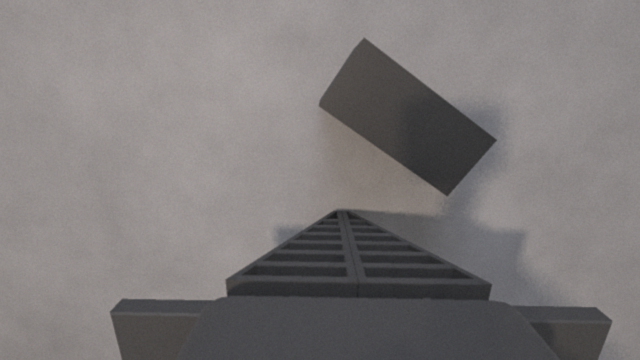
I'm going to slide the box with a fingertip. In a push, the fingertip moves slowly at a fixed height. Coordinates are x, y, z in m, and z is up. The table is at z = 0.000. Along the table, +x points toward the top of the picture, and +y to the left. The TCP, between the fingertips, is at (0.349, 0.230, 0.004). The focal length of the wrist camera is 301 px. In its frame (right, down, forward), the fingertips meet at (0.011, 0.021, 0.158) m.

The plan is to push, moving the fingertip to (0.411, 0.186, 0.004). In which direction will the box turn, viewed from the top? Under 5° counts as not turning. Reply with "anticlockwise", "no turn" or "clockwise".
anticlockwise

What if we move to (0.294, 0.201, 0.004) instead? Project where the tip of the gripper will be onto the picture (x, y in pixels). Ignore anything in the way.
(388, 306)
